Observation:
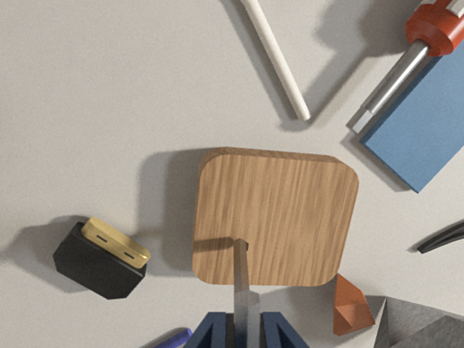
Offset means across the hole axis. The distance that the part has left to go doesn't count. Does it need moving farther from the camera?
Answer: Yes.
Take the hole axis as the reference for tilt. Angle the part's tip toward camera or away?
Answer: toward
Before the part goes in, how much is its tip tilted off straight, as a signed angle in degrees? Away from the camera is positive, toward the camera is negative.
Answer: +4°
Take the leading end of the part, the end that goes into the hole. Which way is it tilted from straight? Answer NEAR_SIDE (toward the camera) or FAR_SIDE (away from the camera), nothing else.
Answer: FAR_SIDE
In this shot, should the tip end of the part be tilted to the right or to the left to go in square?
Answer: It should be tilted to the left.
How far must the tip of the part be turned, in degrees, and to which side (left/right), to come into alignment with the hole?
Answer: 7 degrees, left
